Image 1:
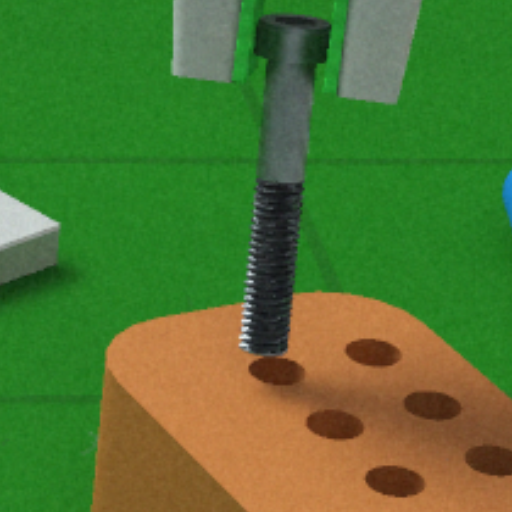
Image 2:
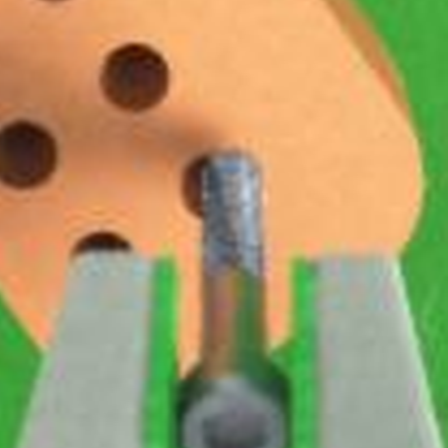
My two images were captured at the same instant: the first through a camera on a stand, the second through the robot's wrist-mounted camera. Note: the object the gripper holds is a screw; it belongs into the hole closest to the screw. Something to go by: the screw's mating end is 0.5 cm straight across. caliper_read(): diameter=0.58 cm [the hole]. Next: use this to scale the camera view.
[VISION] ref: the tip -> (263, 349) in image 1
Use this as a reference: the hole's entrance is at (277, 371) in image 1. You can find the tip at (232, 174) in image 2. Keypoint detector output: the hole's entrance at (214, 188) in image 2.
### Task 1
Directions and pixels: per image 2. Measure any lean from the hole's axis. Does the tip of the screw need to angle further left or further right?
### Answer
Further right
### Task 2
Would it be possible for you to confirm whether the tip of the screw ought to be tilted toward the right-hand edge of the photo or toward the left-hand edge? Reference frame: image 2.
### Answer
It ought to be tilted toward the right-hand edge.
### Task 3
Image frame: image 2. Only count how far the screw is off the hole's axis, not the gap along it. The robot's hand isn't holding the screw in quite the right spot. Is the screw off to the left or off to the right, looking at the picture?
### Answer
It's off to the right.
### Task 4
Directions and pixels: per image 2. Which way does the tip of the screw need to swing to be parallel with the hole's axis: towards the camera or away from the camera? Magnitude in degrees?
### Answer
Away, 12 deg
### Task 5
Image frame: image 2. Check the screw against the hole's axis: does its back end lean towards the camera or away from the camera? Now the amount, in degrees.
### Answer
Away, 12 deg
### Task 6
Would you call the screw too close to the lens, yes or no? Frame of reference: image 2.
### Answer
Yes
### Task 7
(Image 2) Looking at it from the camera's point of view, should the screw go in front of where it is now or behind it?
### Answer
behind
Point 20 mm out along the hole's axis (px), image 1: (298, 192)
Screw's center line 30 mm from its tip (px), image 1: (292, 54)
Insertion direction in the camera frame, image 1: [-0.08, 0.89, 0.45]
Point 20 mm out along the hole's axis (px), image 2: (206, 274)
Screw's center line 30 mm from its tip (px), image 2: (234, 402)
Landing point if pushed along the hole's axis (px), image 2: (233, 162)
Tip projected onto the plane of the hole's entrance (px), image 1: (259, 379)
